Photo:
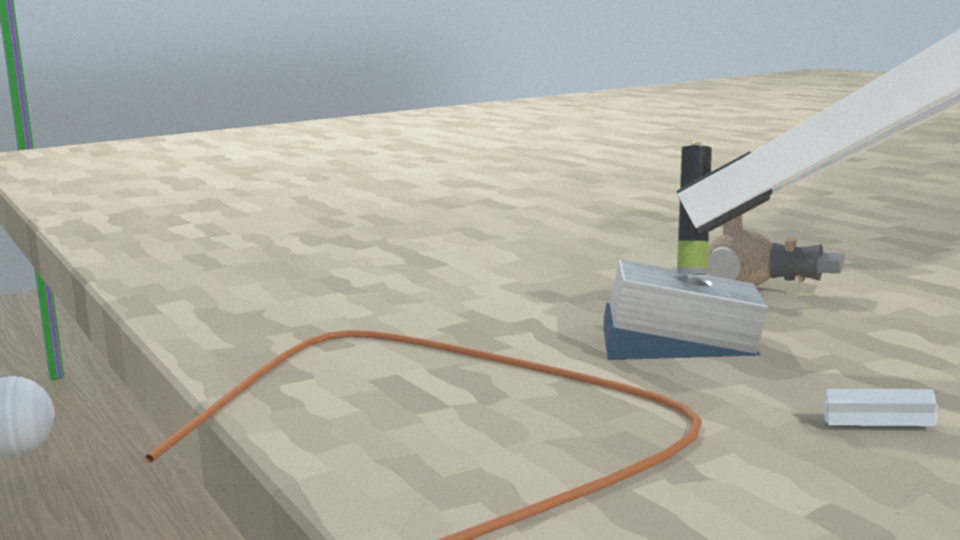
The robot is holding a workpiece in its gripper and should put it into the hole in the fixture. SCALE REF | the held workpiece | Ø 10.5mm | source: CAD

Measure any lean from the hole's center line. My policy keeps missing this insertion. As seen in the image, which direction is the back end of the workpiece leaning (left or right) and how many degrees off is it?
Left, 10 degrees
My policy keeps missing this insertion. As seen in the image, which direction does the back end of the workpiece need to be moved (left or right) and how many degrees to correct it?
Right, 10 degrees
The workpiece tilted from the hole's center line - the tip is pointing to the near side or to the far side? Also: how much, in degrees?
near side, 14 degrees
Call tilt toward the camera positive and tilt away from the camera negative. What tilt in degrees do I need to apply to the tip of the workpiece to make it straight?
-14°
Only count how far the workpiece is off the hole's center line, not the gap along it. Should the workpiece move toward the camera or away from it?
away
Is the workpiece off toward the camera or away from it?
toward
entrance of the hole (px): [692, 280]
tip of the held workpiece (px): [691, 274]
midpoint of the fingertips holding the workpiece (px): [688, 214]
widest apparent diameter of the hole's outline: 35 px
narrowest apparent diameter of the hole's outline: 8 px
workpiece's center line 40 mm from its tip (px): [696, 158]
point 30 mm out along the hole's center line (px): [711, 196]
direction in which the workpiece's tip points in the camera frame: [-0.04, 1.00, -0.02]
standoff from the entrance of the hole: 3 mm
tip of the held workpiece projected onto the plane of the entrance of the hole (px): [690, 282]
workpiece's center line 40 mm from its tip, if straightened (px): [717, 160]
